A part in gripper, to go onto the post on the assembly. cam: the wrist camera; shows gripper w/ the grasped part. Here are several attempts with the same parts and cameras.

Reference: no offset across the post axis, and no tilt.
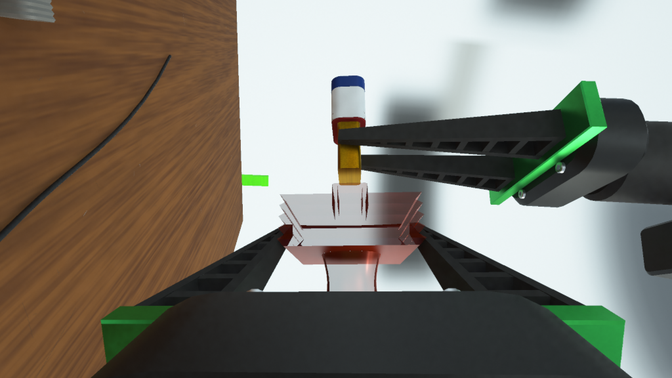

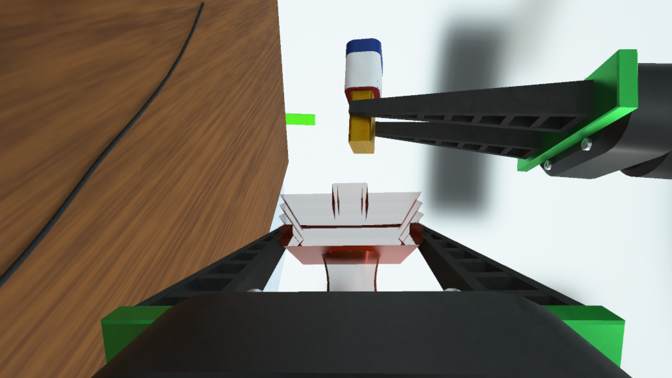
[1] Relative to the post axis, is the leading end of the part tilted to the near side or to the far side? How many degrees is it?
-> far side, 11°
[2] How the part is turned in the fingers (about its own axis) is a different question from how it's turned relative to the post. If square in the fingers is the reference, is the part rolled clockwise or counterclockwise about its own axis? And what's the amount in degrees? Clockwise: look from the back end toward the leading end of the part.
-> 0°
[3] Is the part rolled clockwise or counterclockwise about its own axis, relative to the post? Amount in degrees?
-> clockwise, 8°
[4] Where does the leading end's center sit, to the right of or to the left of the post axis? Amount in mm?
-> left, 5.2 mm
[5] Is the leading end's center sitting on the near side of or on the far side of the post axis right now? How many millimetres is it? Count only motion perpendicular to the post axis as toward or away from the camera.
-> near side, 1.2 mm

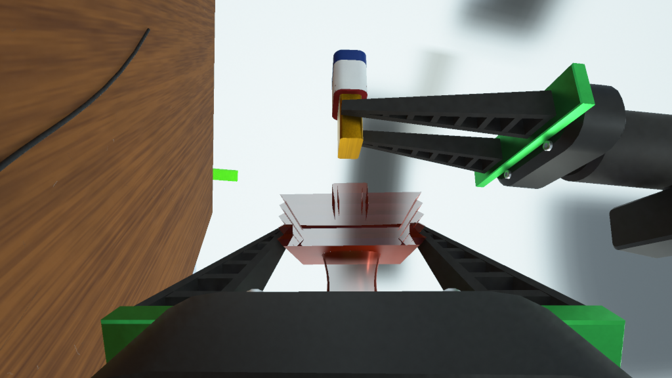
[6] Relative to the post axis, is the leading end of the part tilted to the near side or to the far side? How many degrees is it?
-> 0°
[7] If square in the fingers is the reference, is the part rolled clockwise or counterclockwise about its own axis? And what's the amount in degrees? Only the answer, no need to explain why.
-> 0°
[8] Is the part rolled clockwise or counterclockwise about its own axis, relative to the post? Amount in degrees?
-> counterclockwise, 6°
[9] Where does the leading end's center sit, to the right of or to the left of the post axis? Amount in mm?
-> left, 0.3 mm
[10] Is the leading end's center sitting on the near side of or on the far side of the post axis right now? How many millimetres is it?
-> far side, 3.2 mm

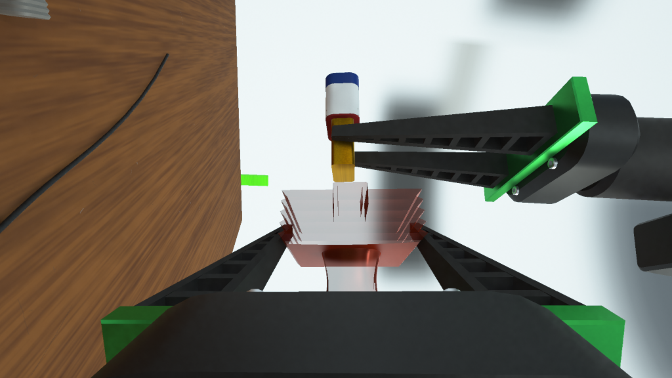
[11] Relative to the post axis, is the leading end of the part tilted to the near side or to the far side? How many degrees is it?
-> far side, 3°
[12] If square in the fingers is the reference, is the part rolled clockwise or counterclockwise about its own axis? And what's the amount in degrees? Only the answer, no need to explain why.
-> clockwise, 2°
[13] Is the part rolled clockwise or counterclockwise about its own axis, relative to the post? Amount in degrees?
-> clockwise, 2°
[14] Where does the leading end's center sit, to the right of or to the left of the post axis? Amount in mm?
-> right, 2.9 mm
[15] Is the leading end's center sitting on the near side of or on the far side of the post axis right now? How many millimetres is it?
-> far side, 1.4 mm

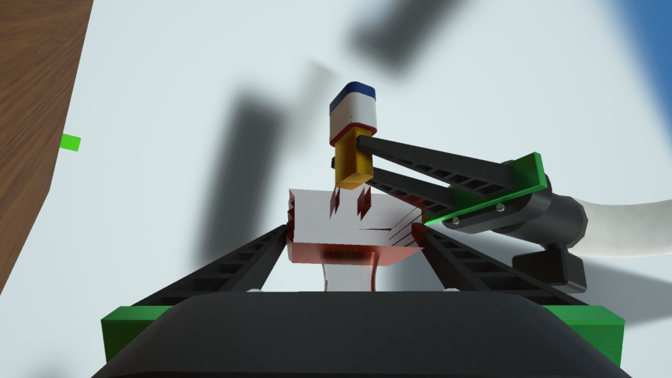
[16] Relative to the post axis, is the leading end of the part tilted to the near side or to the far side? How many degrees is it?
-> far side, 1°
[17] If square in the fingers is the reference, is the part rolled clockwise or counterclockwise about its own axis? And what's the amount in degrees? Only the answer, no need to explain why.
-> clockwise, 10°
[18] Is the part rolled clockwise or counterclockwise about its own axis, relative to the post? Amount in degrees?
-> counterclockwise, 21°
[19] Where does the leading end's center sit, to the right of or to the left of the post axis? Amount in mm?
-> left, 2.4 mm
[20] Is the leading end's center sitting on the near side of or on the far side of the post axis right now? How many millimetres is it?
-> near side, 4.1 mm

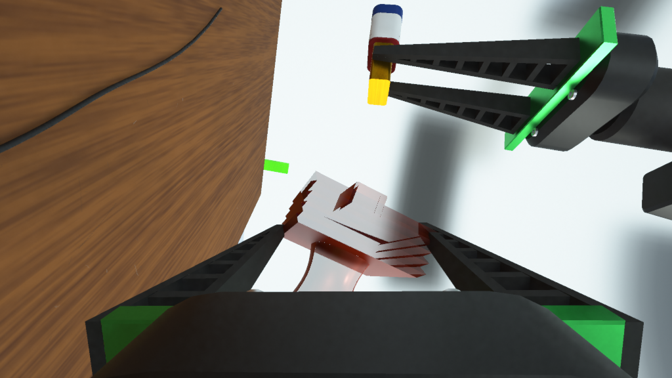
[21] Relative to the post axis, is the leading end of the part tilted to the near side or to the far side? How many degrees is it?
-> far side, 1°
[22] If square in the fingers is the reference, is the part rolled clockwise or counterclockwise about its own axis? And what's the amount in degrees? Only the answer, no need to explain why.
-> clockwise, 21°
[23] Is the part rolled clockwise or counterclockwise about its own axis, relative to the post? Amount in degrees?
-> clockwise, 21°
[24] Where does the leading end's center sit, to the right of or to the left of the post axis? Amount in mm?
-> left, 1.8 mm
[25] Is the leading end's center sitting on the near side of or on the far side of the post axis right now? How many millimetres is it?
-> far side, 0.4 mm

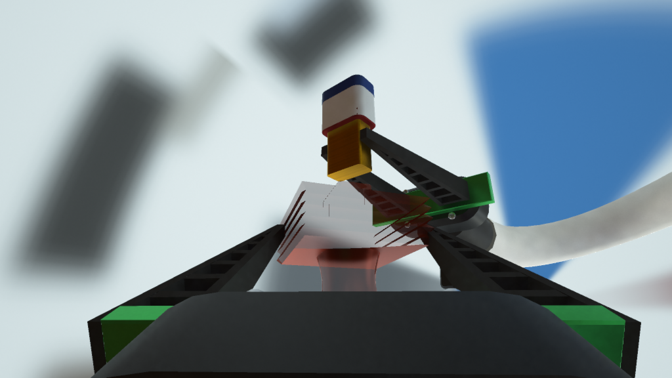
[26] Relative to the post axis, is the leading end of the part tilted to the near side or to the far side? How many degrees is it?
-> far side, 3°
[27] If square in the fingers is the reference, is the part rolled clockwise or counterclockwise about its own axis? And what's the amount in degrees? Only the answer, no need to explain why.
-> clockwise, 21°
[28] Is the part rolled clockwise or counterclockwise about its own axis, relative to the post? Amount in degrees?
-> counterclockwise, 32°
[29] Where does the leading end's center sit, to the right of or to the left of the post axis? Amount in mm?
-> left, 2.0 mm
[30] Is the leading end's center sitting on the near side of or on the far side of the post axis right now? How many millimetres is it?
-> 0.0 mm

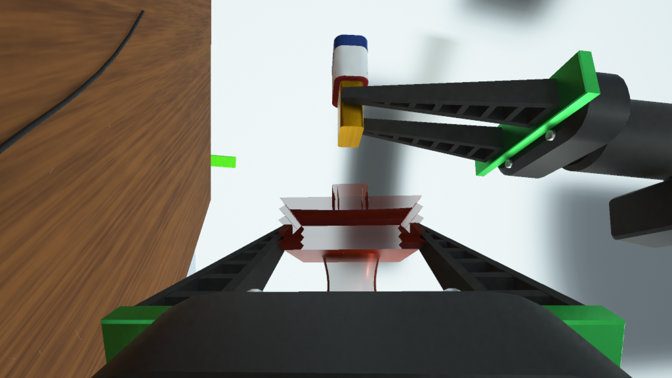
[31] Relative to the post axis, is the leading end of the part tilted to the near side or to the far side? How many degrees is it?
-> 0°
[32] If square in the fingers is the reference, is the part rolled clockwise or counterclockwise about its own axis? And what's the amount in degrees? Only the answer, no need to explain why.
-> 0°
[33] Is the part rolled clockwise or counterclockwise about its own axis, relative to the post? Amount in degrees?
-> counterclockwise, 6°
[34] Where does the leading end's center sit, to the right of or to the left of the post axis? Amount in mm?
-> left, 0.4 mm
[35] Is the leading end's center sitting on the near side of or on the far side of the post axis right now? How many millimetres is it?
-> far side, 5.3 mm
